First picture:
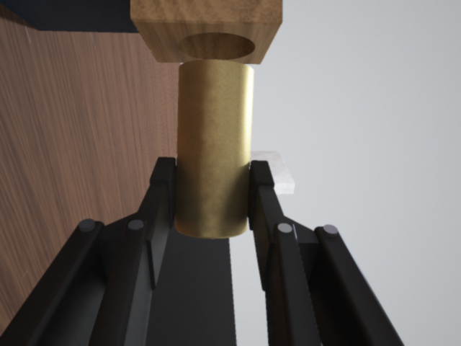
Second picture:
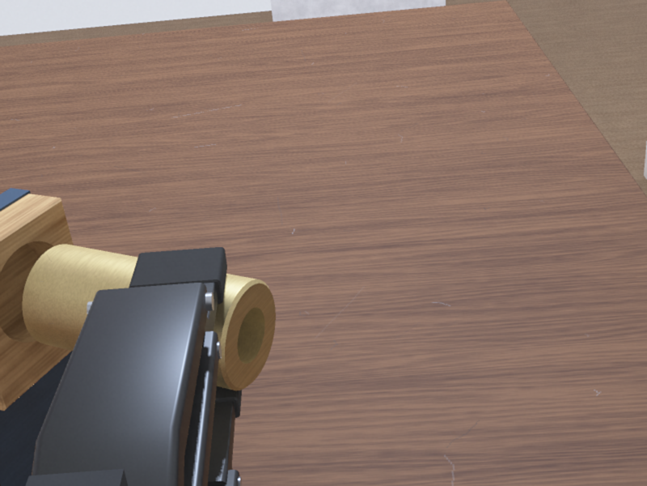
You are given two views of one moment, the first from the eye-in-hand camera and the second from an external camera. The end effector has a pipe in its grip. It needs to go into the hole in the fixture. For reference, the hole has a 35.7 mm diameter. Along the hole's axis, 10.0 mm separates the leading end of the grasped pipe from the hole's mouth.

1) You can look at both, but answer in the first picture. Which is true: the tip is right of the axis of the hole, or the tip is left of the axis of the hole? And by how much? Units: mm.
0 mm

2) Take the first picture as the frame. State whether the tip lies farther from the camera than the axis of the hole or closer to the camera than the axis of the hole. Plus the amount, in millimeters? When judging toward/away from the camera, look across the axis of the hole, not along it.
Farther, 1 mm

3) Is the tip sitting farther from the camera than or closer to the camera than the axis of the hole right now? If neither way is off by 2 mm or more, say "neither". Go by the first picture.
neither

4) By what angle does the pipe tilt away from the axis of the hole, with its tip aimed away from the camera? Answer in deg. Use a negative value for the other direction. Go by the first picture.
-1

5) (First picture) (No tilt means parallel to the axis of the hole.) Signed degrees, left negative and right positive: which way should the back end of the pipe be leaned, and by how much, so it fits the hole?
+2°

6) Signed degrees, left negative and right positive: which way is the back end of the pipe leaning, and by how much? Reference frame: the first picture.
-2°
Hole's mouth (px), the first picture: [216, 48]
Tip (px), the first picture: [216, 70]
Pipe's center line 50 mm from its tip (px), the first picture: [212, 176]
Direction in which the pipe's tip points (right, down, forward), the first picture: [0.04, -1.00, -0.08]
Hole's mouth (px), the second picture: [33, 291]
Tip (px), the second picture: [58, 294]
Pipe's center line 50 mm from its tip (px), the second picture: [181, 320]
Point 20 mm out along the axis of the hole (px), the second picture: [79, 300]
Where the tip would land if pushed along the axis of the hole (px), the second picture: [36, 290]
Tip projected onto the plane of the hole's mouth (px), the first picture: [216, 49]

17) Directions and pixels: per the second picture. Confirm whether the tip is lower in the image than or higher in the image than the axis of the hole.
Higher

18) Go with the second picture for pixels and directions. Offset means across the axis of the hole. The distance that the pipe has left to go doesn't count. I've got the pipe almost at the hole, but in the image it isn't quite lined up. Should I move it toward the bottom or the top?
bottom
